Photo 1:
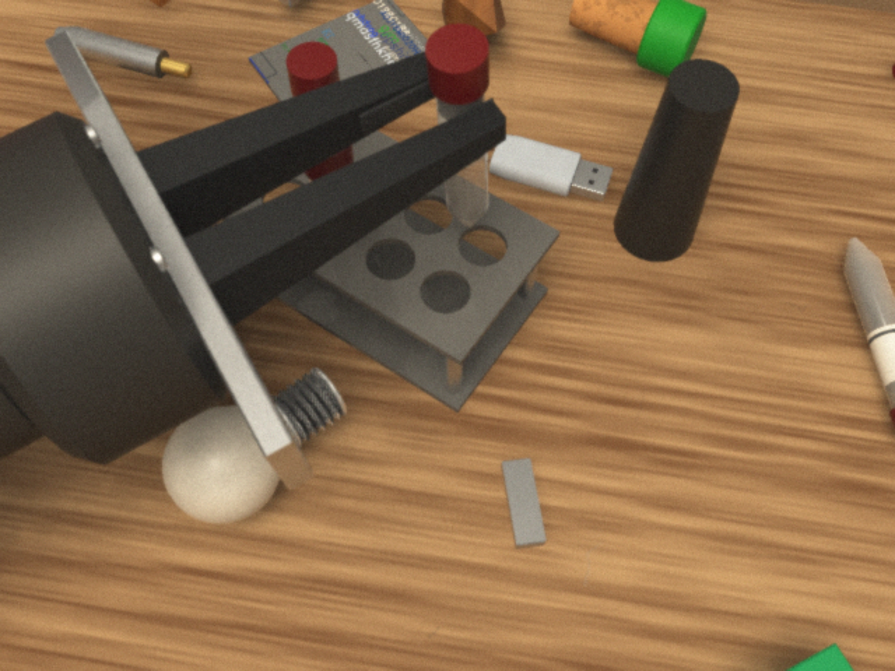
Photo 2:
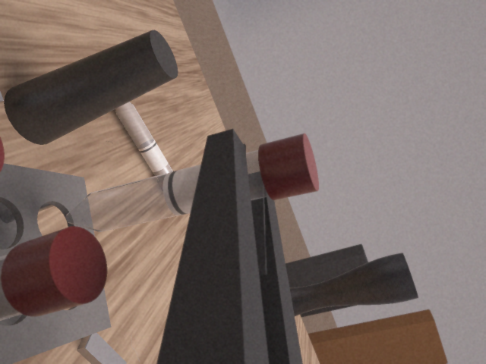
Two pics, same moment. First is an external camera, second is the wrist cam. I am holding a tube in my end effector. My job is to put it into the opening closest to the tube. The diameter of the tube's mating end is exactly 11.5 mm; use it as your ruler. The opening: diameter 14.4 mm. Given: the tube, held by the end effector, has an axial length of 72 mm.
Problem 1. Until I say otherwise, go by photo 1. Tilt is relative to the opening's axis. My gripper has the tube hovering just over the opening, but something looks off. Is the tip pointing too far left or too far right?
Too far right.
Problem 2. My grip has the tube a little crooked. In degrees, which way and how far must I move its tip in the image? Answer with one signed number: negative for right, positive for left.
4°
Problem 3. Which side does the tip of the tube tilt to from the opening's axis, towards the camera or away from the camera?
Away
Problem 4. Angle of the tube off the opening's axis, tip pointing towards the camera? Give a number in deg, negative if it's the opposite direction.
-4
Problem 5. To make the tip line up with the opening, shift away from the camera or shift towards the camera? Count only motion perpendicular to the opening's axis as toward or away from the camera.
Towards
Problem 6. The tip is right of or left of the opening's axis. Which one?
Left
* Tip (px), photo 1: (469, 222)
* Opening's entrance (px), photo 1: (482, 245)
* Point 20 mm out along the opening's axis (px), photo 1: (486, 204)
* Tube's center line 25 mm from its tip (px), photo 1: (465, 172)
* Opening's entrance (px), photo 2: (56, 223)
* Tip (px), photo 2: (69, 218)
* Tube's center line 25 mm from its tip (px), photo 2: (141, 201)
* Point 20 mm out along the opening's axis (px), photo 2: (109, 204)
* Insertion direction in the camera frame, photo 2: [-0.91, 0.30, 0.28]
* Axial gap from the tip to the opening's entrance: 9.0 mm
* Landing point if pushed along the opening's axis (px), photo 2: (45, 226)
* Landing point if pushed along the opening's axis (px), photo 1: (467, 240)
